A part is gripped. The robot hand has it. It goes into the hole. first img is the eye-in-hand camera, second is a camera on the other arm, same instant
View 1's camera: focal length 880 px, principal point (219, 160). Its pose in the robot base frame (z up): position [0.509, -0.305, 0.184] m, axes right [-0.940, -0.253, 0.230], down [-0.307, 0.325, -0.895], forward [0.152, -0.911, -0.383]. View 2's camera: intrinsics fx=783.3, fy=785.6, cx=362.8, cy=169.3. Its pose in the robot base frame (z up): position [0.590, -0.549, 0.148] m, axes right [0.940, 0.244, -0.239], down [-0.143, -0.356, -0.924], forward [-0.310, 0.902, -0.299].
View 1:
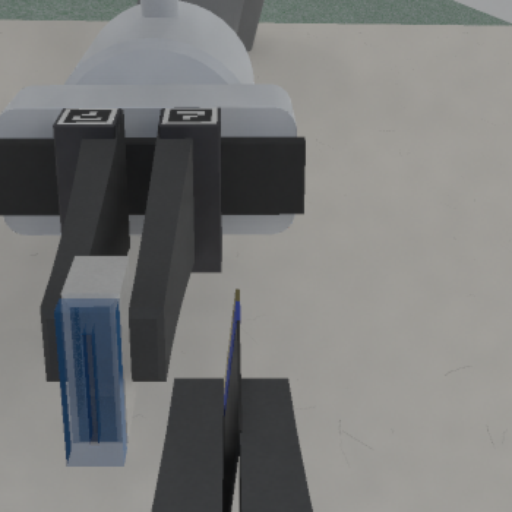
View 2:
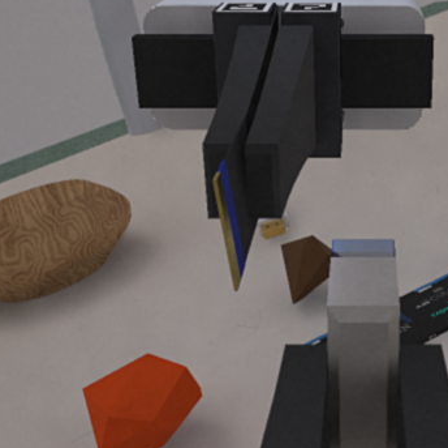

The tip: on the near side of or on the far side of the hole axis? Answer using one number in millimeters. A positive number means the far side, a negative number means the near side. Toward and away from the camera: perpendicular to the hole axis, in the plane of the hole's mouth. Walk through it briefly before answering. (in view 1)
View 1: tip at (230, 349), hole at (90, 392)
View 2: tip at (225, 237), hole at (363, 320)
Let g be the gap along the axis, d the offset away from view 1's camera, and s the offset to the right in view 1
s ≈ 23.1 mm
In view 1 it looks -11.8 mm out along the axis: 0.58 g + 0.81 d - 0.1 s = -11.8
In view 2 it looks 14.9 mm out along the axis: 0.53 g - 0.84 d - 0.12 s = 14.9
Solving: g = 6.9 mm, d = -16.7 mm
So: -16.7

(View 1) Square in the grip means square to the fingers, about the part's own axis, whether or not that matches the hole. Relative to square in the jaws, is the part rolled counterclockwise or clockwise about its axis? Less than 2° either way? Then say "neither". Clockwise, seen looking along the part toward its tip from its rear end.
Clockwise

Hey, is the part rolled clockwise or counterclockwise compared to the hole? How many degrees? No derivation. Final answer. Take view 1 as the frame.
6° clockwise

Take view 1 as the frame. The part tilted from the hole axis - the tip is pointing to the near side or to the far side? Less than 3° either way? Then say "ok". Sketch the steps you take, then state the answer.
If it were straight, the part would be seen about 32° from end-on
It's seen about 32° from end-on
Its rear end leans 32 - 32 = 0°
So: ok

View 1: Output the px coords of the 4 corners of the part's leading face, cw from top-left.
(235, 290), (239, 290), (225, 404), (221, 404)

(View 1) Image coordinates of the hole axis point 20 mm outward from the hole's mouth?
(71, 465)

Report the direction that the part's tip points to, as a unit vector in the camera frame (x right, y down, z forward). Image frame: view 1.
[0.01, -0.34, 0.94]

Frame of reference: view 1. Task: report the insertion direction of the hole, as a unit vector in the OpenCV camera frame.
[0.01, -0.34, 0.94]

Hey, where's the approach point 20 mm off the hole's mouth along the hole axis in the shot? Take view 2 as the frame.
(363, 267)

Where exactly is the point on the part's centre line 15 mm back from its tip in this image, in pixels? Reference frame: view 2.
(237, 204)

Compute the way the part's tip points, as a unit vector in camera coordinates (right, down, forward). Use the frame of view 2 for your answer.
[0.00, 0.36, -0.93]

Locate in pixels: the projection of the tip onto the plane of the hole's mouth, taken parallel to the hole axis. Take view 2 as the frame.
(219, 254)

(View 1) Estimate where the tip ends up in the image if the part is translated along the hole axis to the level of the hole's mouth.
(230, 327)

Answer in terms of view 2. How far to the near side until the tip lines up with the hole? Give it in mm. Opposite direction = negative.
-8.5

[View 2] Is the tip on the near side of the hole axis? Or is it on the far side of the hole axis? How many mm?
8.5 mm to the near side

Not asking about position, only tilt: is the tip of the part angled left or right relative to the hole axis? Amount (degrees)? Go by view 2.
0°
